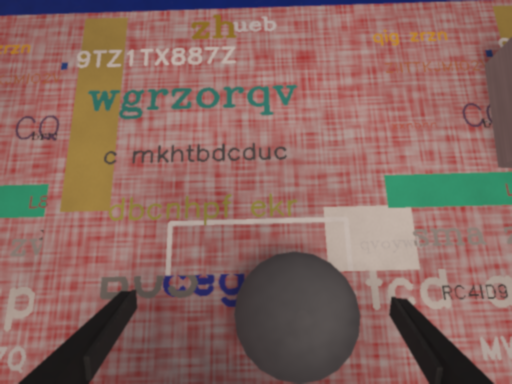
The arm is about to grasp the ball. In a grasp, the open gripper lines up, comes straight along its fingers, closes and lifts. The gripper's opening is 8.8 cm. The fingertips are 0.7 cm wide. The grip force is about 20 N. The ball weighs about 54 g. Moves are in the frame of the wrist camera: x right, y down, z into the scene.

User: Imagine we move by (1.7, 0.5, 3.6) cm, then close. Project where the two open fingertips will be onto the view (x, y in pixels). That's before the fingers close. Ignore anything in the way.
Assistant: (201, 285) and (397, 290)

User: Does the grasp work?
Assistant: Yes
